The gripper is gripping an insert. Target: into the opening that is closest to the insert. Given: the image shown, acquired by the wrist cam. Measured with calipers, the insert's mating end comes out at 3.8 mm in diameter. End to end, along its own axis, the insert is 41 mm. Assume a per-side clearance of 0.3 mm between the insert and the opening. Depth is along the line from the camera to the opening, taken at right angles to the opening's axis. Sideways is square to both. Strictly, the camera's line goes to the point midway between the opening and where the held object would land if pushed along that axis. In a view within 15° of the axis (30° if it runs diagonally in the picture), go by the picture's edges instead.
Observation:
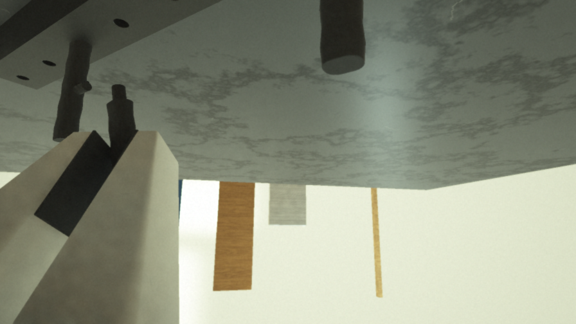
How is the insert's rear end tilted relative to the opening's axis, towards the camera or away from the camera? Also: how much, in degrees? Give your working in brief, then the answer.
If it were straight, the insert would be seen about 67° from end-on
It's seen about 61° from end-on
Its rear end leans 67 - 61 = 6° towards the camera, so its tip points away from the camera
Answer: 6° towards

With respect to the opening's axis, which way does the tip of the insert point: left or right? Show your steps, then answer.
Tip at [118, 87]
10 mm back along its center line: [121, 117]
If it were straight, that would be at [114, 118]
The difference has a component of 6.7 px right
At about 3.88 px/mm, that's 6.7 / 3.88 = 1.7 mm
Its rear end leans asin(1.7 / 10) = 10° that way, so its tip points left
Answer: Left

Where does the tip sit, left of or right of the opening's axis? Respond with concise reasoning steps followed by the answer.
Tip at [118, 87], opening at [121, 23]
Gap along the axis ≈ 21.6 mm
Pushed straight in, it lands at [127, 24]
Its miss has a component of 6.3 px right
Scale that way ≈ 3.7 px/mm
Offset = 6.3 / 3.7 = 1.7 mm
Answer: Right
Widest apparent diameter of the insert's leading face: 14 px
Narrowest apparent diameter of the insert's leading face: 6 px
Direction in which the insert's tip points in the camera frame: [-0.20, -0.95, 0.22]
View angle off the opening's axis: 58°
